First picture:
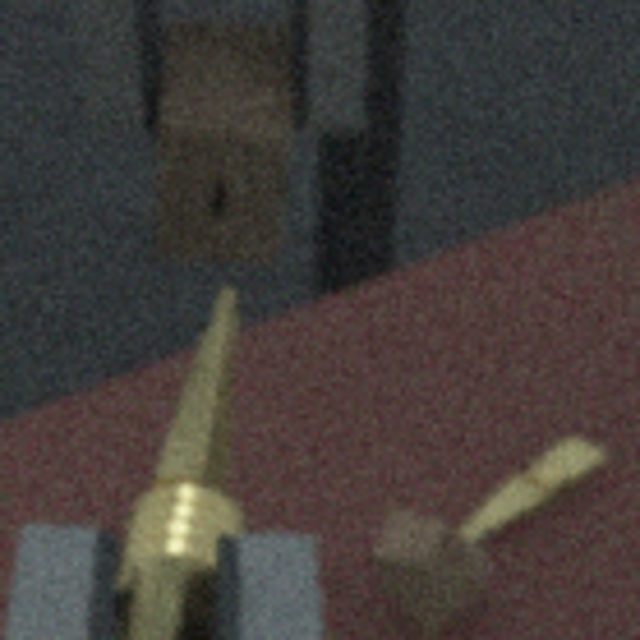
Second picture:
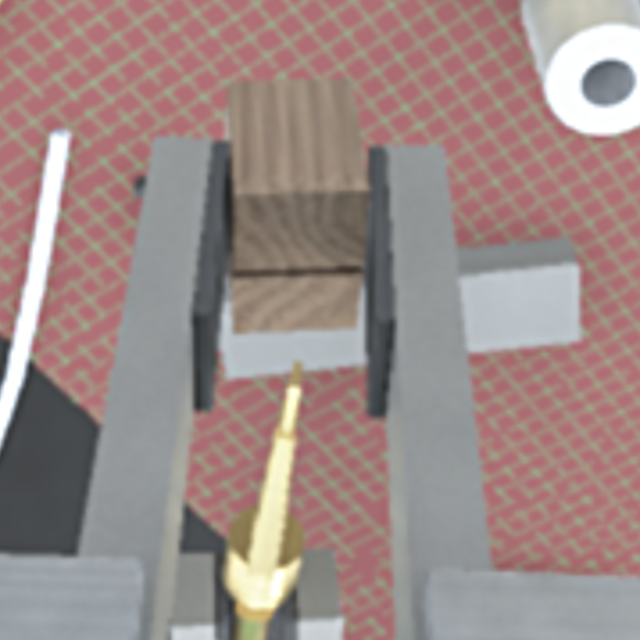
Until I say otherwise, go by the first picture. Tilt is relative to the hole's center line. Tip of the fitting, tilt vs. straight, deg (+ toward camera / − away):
-3°

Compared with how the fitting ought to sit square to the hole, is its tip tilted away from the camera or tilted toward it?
Away from the camera

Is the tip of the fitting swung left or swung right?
It's swung right.

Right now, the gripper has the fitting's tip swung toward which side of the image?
Right

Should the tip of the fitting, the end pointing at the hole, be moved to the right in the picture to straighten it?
No

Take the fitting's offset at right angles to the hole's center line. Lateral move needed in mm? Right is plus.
-1.7 mm

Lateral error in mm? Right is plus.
1.7 mm

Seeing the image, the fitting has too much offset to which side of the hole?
The right
